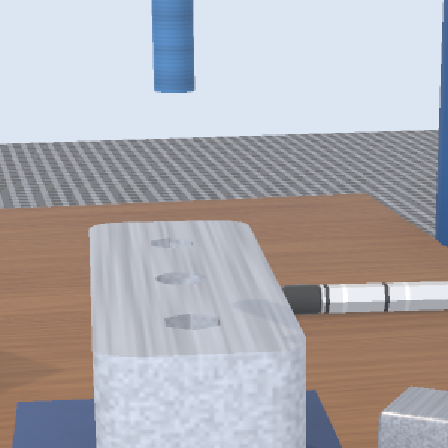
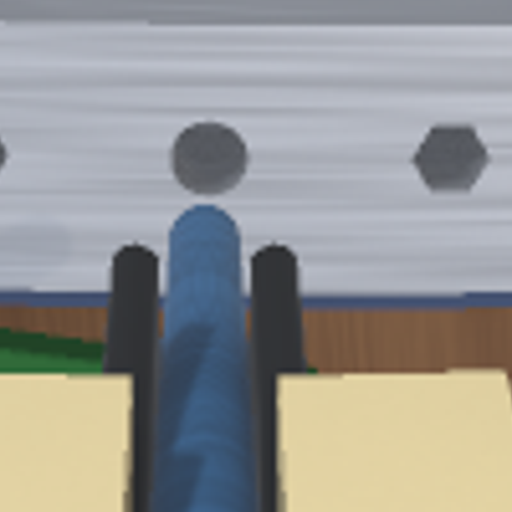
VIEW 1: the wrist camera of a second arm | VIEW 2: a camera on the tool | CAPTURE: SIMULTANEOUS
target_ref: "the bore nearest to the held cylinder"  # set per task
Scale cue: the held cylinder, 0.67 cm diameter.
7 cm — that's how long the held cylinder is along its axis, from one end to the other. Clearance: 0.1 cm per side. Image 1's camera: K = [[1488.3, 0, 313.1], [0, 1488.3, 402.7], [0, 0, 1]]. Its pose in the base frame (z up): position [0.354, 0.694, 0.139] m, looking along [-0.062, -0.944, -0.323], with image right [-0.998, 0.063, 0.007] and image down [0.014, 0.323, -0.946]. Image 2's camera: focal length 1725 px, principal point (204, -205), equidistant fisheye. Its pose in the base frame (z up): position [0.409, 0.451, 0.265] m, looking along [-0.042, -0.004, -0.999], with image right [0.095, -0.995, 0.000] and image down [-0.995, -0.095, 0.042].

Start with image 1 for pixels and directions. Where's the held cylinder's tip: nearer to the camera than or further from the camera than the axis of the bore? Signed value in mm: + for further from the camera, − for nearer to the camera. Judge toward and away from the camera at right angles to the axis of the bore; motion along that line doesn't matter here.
-0.5
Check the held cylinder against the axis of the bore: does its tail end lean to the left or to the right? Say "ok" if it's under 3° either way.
ok
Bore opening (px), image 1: (180, 278)
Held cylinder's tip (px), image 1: (174, 90)
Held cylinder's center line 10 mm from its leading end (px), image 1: (172, 27)
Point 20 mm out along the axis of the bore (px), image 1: (178, 161)
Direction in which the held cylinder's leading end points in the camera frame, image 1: [-0.01, 0.95, 0.32]
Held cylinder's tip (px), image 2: (204, 238)
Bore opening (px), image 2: (208, 158)
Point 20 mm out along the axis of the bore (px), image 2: (209, 208)
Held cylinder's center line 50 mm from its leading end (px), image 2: (204, 455)
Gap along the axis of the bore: 31.8 mm
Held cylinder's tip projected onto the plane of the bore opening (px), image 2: (204, 155)
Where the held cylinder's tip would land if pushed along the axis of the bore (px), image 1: (178, 279)
